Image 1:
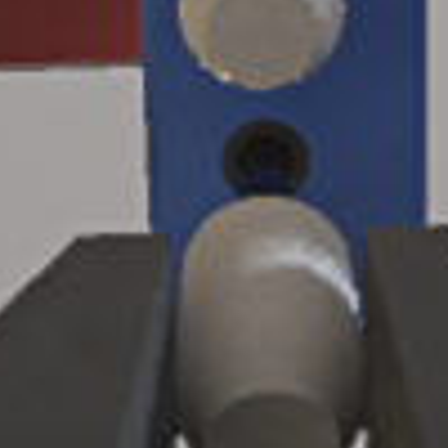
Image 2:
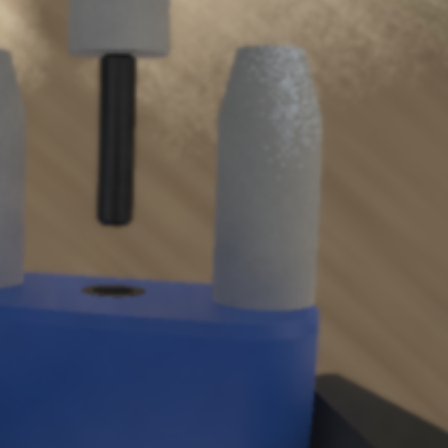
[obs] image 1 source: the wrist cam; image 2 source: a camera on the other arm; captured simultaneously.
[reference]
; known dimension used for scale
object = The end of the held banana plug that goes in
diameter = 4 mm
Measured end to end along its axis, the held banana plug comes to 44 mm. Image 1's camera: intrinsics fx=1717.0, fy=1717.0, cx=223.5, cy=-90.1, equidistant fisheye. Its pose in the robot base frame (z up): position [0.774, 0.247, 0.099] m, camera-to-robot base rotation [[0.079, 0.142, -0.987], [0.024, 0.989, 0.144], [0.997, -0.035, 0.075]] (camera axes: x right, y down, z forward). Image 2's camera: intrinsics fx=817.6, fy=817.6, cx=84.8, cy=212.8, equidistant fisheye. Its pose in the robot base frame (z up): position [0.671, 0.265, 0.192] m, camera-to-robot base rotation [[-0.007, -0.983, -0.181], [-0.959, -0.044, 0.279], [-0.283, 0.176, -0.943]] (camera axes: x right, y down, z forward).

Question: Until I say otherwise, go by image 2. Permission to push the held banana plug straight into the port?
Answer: Yes. It's lined up and straight, so slide it straight in.
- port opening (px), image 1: [265, 161]
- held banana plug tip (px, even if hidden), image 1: [265, 190]
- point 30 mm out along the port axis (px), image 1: [269, 304]
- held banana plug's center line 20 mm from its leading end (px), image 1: [267, 287]
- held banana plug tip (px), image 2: [114, 225]
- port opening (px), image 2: [113, 290]
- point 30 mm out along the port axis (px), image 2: [119, 7]
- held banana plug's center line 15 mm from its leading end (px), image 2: [117, 82]
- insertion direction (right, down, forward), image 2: [-0.02, 1.00, 0.09]
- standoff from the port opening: 7.0 mm
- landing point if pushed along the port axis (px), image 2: [112, 290]
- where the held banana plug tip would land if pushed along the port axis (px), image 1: [264, 163]
